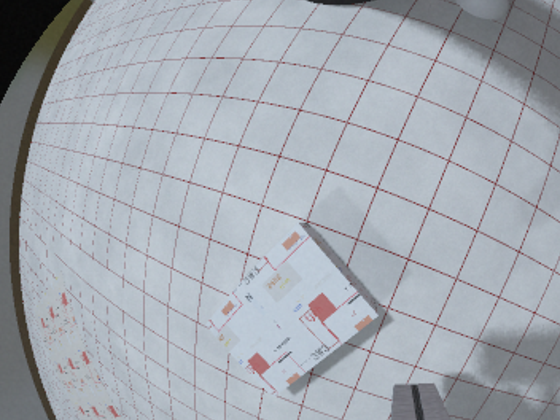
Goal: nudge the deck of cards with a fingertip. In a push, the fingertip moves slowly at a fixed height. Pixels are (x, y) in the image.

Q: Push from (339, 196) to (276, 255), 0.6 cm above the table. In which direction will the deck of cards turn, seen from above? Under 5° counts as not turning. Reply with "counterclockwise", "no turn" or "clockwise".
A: counterclockwise
